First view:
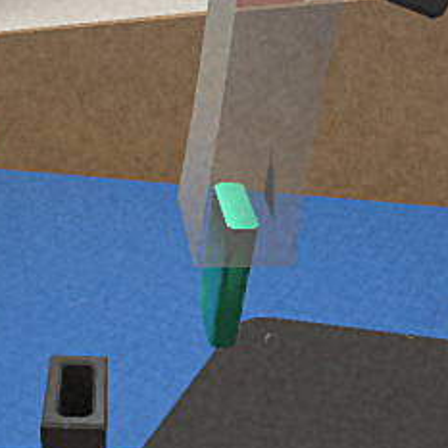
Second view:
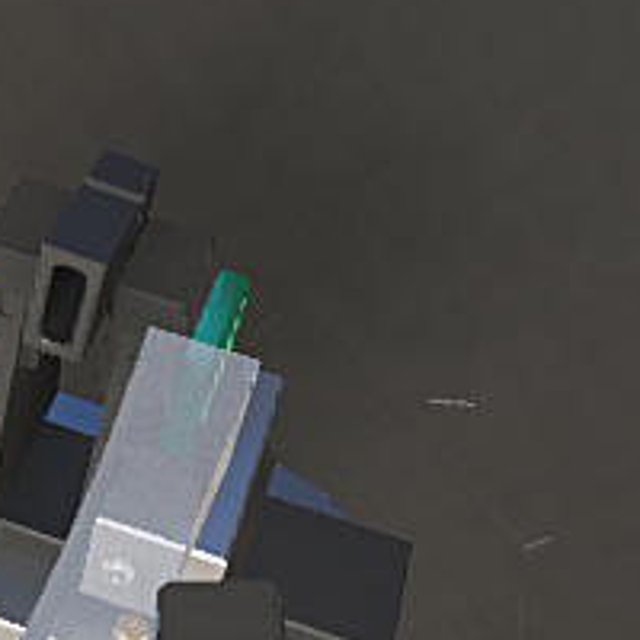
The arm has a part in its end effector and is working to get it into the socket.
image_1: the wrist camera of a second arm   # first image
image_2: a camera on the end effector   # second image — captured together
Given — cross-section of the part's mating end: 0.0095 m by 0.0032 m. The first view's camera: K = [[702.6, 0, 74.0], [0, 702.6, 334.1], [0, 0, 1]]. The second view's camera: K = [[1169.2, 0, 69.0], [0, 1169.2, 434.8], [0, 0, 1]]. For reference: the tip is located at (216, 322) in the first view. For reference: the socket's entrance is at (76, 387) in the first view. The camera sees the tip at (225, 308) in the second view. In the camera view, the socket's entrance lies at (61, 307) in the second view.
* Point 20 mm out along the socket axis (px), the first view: (78, 222)
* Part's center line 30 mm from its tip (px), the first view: (257, 72)
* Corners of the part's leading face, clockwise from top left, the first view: (198, 300), (222, 299), (235, 347), (209, 347)
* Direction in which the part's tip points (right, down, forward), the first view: [0.00, 0.76, 0.65]
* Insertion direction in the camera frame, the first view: [-0.01, 0.84, 0.54]
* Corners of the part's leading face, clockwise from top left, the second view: (219, 268), (250, 277), (231, 345), (202, 336)
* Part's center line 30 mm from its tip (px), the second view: (135, 540)
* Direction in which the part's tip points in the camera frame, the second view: [0.33, -0.69, 0.64]
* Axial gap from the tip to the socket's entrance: 3.4 mm
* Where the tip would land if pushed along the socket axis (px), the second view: (232, 290)
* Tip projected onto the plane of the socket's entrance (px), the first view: (213, 346)

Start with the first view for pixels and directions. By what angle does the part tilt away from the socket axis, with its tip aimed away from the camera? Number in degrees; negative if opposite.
8

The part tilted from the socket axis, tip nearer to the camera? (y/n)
No

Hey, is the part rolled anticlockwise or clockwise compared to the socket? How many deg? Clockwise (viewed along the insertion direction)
Anticlockwise, 3 degrees

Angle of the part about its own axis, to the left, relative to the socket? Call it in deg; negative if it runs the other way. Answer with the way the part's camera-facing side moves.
-3

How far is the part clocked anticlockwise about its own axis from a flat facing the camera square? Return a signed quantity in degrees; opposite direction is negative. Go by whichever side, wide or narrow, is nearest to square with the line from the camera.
15

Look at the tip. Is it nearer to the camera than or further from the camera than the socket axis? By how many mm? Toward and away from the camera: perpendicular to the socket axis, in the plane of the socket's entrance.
Further, 10.6 mm

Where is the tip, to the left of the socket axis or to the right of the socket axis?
Right

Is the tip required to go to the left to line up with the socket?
Yes
